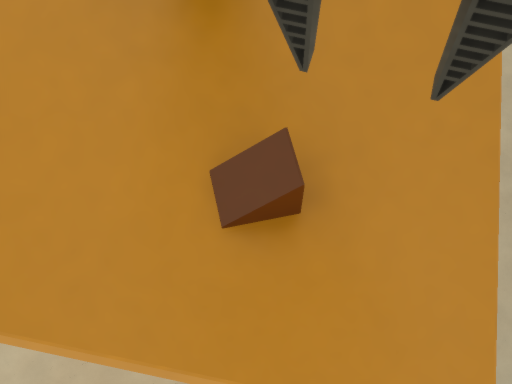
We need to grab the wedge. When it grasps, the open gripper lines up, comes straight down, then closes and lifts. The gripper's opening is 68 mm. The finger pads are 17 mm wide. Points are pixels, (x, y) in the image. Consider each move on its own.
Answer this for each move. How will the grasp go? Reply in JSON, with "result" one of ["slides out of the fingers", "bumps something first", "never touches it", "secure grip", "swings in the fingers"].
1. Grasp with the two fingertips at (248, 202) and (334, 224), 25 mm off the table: {"result": "slides out of the fingers"}
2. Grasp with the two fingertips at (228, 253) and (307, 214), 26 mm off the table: {"result": "never touches it"}
